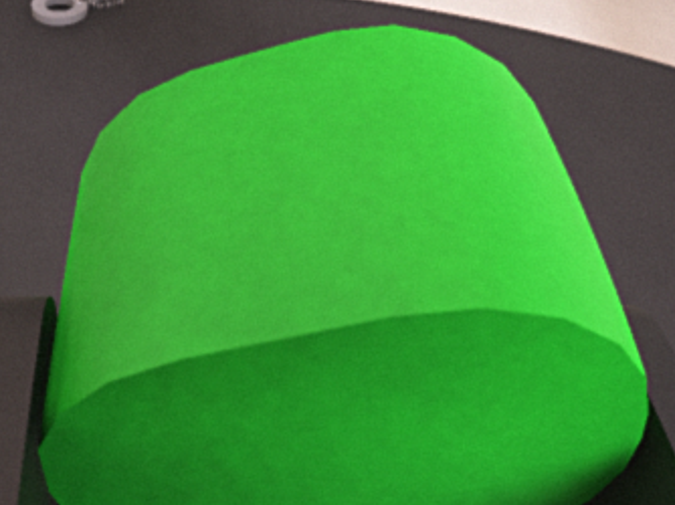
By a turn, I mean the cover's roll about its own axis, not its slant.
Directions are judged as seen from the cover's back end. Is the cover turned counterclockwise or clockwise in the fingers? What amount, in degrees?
22.8° counterclockwise
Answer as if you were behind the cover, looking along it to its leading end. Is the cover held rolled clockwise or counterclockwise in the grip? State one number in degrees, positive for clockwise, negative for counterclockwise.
-22.8
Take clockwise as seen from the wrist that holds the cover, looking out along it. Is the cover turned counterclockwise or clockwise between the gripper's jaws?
counterclockwise
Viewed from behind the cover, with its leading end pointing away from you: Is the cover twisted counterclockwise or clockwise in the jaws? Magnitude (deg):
22.8° counterclockwise
